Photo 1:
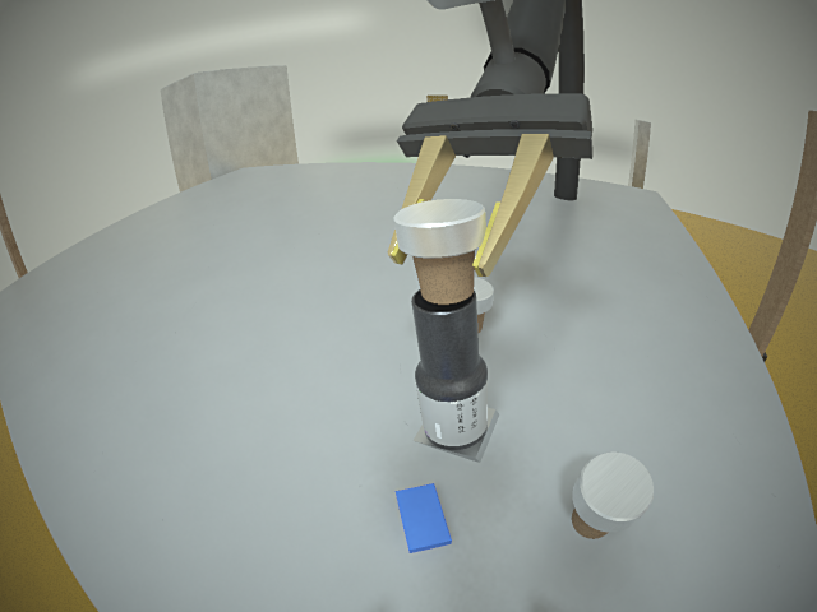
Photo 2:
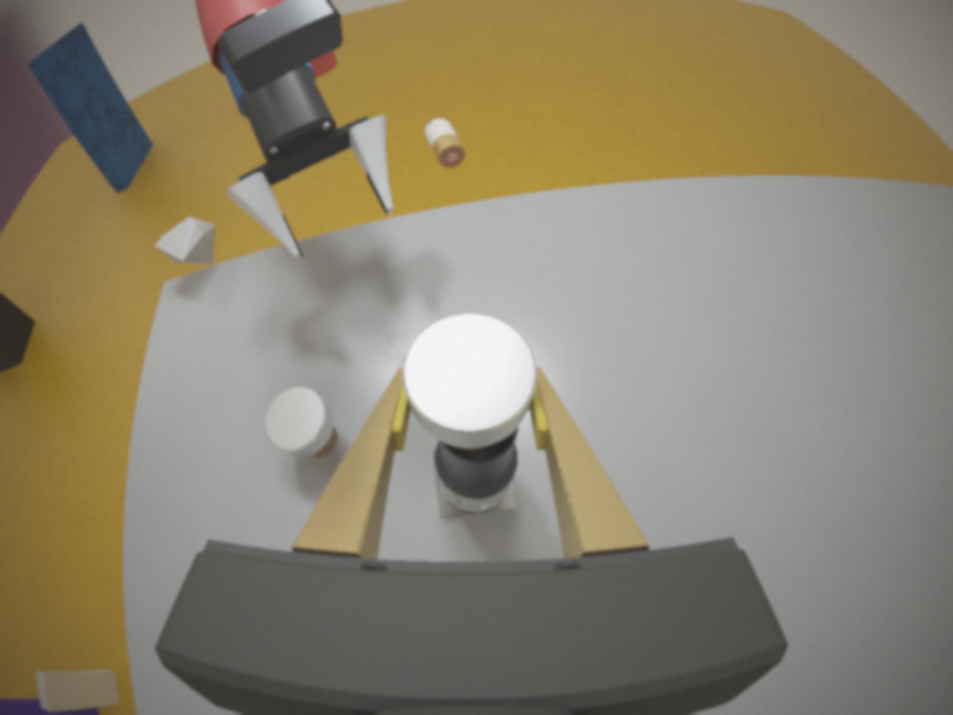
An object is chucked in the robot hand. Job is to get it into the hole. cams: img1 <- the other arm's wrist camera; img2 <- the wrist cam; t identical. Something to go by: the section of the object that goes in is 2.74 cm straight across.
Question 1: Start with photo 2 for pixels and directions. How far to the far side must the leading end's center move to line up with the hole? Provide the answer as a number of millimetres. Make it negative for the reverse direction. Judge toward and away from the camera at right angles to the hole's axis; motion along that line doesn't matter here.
-0.6

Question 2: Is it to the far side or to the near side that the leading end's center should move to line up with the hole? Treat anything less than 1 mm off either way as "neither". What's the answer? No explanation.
neither
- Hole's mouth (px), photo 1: (443, 296)
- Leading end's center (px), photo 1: (447, 290)
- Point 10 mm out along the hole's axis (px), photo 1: (441, 277)
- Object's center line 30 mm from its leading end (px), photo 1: (441, 228)
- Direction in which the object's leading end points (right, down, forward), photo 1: [0.14, 0.86, 0.50]
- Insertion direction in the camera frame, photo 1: [0.14, 0.86, 0.50]
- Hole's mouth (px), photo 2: (477, 422)
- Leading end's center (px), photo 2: (469, 417)
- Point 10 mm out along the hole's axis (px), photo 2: (478, 412)
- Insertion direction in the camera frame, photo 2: [-0.01, 0.48, 0.88]
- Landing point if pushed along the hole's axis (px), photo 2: (469, 420)
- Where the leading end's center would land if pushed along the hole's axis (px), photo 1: (448, 297)
